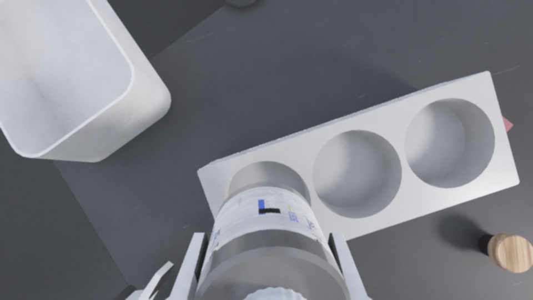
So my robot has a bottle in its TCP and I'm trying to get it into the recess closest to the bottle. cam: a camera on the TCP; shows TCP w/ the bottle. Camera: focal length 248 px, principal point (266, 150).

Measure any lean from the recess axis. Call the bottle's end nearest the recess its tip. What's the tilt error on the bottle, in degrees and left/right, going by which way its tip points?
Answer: 4° left
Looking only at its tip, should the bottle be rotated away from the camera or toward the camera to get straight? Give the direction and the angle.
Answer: Away from the camera, 11°
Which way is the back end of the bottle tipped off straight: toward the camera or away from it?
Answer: The back end is tipped away from the camera.
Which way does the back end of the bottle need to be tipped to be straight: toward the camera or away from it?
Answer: The back end needs to be tipped toward the camera.
